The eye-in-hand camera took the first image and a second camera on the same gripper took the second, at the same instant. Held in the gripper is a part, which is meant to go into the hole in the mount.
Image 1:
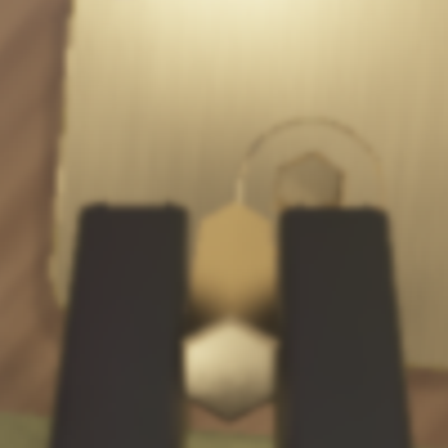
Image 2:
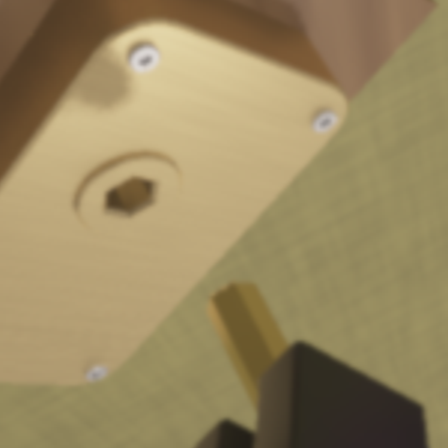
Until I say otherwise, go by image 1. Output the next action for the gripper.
Turn the part 4.1° clockwise, as seen from its rear end. Move the part 8.0 mm right. Then slide it straight in.
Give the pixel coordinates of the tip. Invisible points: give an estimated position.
(235, 240)
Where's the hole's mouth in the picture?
(310, 193)
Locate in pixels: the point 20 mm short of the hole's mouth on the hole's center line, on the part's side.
(321, 233)
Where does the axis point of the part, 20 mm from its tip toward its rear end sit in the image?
(233, 295)
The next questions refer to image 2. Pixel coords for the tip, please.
(230, 295)
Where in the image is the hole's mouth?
(131, 197)
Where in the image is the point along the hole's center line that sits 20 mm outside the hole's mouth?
(182, 307)
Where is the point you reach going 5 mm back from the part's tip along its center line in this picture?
(246, 326)
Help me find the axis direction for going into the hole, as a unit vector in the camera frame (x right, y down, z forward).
[-0.42, -0.76, 0.49]
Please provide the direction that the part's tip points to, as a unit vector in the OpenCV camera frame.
[-0.43, -0.76, 0.49]
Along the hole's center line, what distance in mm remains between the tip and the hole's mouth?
24.5 mm
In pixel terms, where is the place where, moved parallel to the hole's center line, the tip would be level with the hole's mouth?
(161, 158)
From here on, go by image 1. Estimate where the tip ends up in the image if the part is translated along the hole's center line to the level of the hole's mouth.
(236, 189)
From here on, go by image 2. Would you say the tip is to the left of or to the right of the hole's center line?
right
